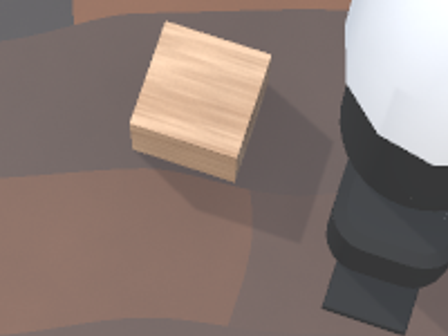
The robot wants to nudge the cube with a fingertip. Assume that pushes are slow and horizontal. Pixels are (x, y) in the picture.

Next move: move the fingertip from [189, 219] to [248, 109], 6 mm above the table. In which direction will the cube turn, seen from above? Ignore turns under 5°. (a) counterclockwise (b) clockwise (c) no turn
a
